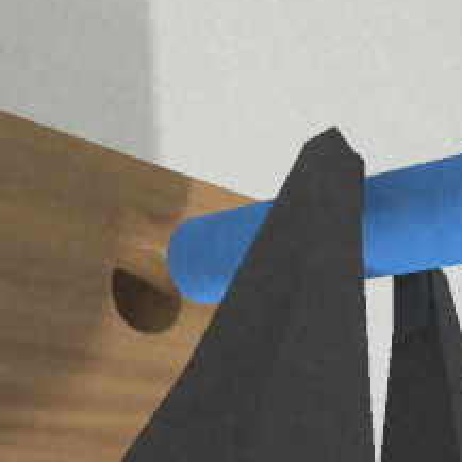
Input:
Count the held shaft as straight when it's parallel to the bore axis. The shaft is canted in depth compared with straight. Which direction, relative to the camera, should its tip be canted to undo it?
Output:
Toward the camera
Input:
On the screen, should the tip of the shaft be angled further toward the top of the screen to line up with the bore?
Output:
No
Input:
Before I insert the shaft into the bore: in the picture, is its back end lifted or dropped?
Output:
Dropped
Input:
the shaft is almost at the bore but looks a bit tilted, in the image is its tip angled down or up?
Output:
its tip is angled up.
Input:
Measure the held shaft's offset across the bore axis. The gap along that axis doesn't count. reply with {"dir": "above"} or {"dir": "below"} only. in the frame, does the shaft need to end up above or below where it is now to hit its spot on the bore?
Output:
{"dir": "below"}
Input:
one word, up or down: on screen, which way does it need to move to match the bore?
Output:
down
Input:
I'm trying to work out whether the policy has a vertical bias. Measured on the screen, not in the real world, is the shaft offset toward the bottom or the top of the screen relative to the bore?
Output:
Top
